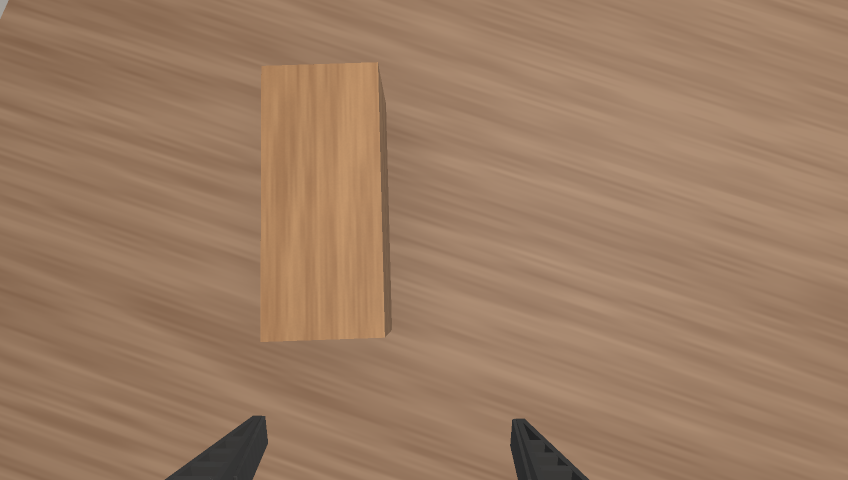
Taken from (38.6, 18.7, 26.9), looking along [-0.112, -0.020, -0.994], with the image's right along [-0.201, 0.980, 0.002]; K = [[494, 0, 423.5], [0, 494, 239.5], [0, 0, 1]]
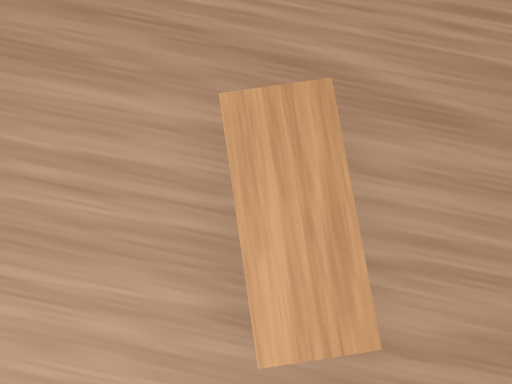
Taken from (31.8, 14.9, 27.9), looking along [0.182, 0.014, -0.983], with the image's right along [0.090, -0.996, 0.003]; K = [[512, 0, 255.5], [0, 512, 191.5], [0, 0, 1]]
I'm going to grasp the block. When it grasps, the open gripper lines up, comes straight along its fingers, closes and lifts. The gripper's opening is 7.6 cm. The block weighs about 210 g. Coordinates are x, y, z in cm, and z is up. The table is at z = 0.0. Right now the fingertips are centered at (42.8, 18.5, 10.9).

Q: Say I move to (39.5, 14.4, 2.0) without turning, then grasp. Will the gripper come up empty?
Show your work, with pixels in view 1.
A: Open fingertips: (258, 296) and (410, 298)
Their height above the table: 2.0 cm
Way in: clear.
The fingers overlap it by 3.5 cm from their tips.
Width at the pads: 5.4 cm
Once gripped, the pads press on it head-on.
Weight: about 210 g
Center of mass: (331, 207)
The pads can hold that.
Answer: No.

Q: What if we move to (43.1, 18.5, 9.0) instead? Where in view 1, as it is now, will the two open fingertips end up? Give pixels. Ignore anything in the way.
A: (284, 422) and (502, 424)

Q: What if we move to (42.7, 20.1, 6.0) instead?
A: (345, 401) and (530, 403)

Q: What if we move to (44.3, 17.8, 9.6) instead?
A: (249, 457) and (476, 460)

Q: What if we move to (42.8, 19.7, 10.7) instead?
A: (308, 435) and (548, 438)
